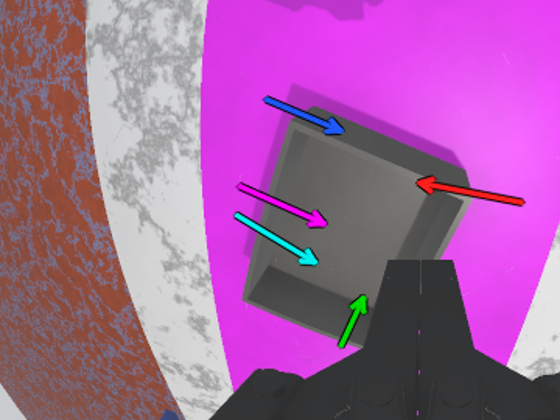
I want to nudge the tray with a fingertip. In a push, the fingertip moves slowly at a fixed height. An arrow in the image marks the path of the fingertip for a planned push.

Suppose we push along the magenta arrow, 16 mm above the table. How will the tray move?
It slides along with almost no turn.
